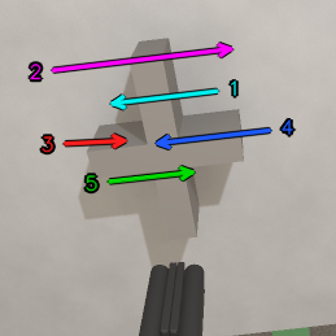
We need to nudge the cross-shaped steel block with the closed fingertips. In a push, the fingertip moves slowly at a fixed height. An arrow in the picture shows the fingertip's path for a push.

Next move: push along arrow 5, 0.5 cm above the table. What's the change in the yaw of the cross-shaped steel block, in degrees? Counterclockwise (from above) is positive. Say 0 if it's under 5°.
24
